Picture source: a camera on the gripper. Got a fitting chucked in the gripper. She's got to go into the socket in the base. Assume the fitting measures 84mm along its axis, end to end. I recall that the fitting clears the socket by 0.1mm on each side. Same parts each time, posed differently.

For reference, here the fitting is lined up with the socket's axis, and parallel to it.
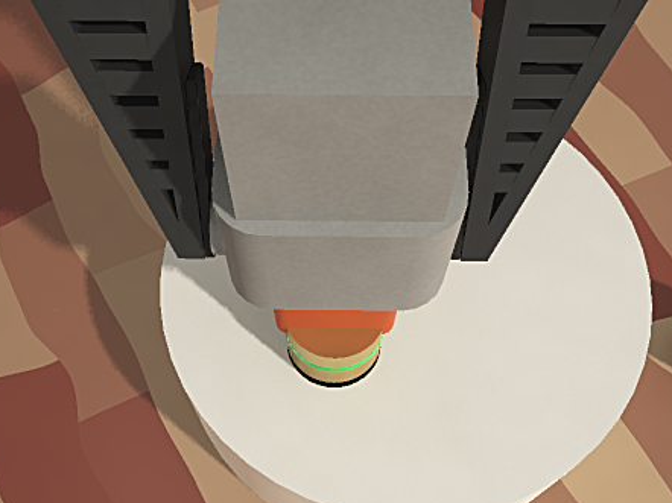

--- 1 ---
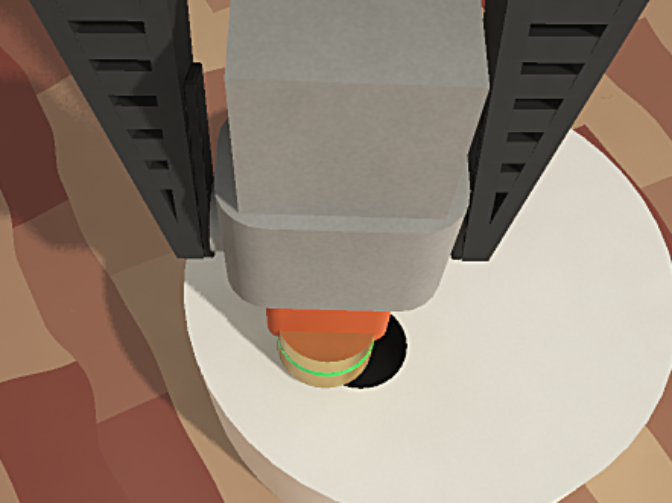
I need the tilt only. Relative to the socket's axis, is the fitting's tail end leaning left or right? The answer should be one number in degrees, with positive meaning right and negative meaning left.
1.7

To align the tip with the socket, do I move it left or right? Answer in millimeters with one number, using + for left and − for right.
-7.5

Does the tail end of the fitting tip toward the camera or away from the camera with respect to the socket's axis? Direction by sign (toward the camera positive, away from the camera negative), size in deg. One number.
-1.6
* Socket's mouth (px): (360, 344)
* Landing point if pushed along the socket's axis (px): (324, 347)
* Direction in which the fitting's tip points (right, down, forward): [-0.04, 0.40, 0.92]
